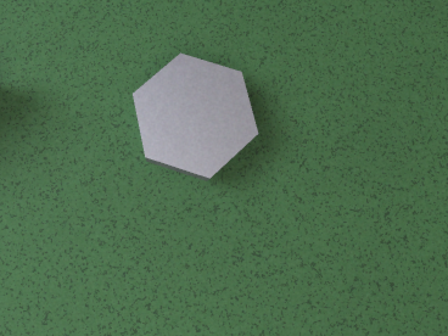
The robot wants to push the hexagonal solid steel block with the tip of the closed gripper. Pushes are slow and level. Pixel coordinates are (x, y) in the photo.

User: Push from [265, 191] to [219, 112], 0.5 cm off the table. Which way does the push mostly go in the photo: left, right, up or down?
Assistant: up

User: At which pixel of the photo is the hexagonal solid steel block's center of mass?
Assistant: [193, 116]

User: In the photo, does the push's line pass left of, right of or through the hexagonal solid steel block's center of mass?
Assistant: Right of it

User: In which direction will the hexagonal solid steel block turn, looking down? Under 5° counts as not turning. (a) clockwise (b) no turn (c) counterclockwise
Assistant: c
